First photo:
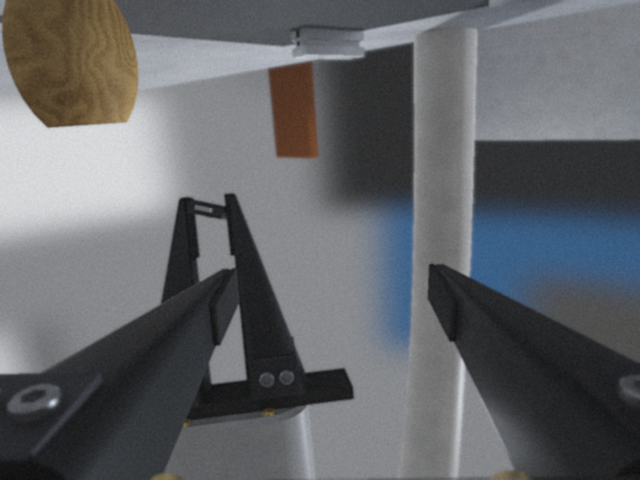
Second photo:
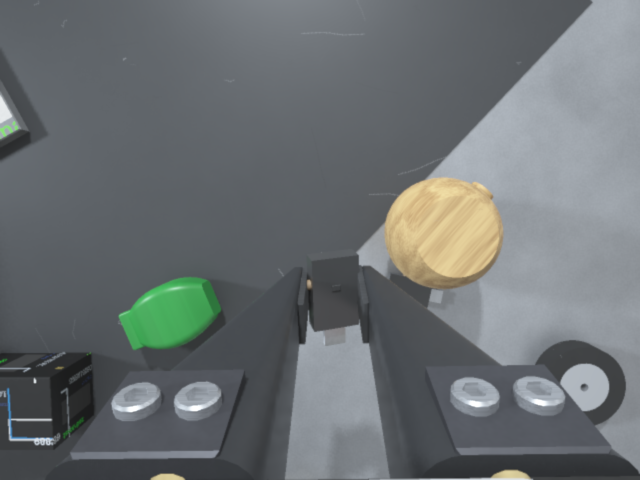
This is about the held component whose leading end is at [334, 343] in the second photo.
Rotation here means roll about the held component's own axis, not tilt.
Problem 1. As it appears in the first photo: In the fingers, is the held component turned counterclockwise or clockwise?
clockwise

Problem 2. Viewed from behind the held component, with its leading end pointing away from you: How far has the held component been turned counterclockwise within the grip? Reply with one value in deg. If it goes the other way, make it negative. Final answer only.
+17
